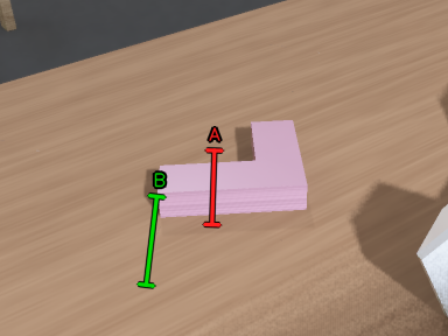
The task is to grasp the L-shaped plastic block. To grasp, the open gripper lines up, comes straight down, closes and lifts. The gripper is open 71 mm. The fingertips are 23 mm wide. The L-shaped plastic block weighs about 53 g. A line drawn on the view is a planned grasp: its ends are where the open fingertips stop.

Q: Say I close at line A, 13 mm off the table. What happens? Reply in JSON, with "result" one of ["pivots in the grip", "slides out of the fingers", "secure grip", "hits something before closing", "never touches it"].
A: {"result": "secure grip"}
